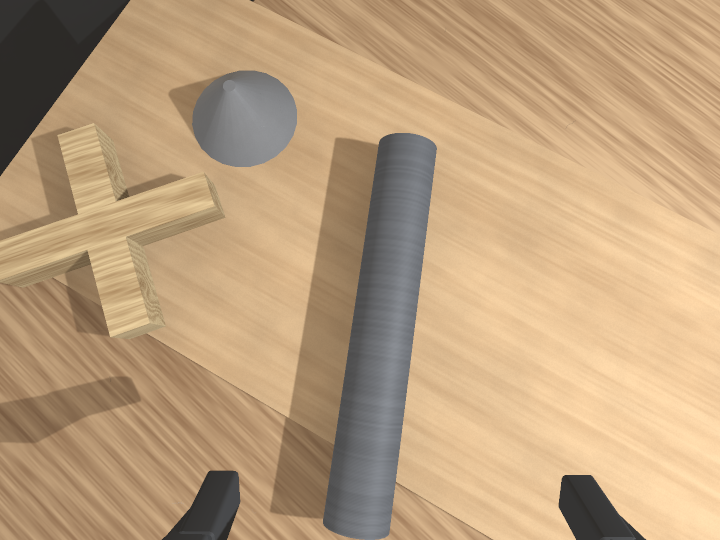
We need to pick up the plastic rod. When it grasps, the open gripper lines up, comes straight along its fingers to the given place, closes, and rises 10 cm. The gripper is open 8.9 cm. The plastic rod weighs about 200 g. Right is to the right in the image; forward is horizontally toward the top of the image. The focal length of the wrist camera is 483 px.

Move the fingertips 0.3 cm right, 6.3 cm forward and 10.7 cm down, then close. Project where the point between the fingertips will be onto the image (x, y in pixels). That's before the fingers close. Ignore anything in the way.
(389, 307)

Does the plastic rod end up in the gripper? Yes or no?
No
